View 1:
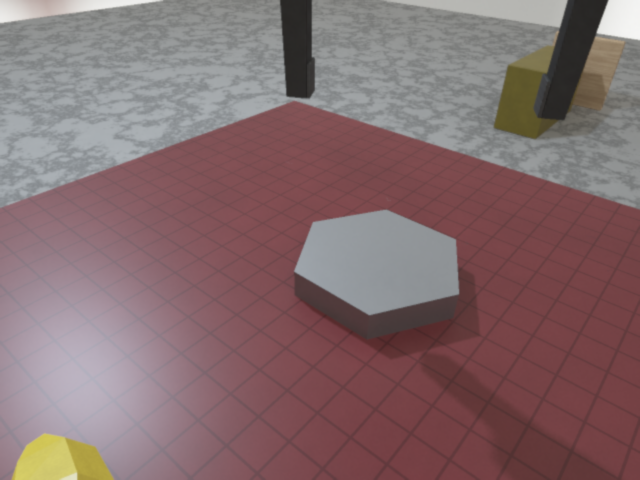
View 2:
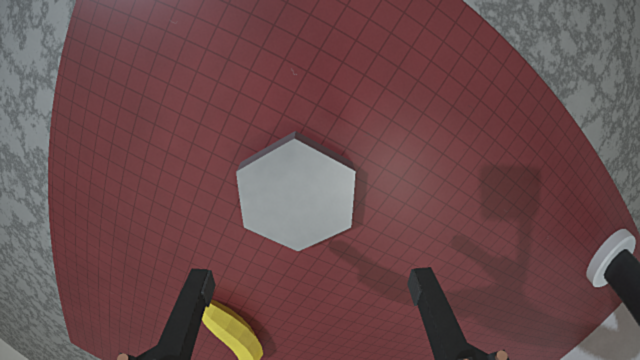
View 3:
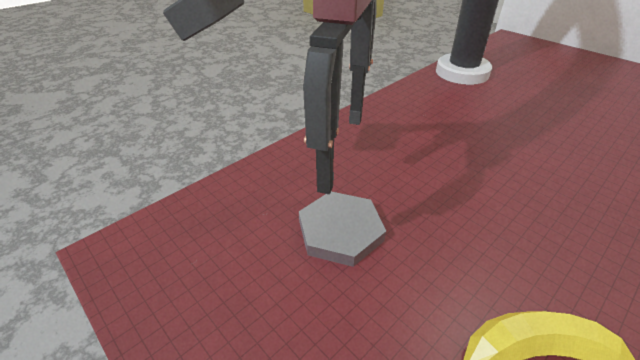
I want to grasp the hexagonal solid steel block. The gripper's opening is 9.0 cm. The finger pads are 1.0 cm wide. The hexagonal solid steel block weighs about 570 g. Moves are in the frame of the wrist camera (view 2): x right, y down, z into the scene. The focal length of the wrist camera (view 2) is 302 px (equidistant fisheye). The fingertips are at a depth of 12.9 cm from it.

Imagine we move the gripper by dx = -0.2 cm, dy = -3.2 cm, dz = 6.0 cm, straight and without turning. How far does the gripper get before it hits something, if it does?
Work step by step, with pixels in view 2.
Path of the gripper's tip: (311, 280) to (310, 200)
Height above the table: 9.0 cm to 2.2 cm
Nothing is in the way.
Answer: All the way
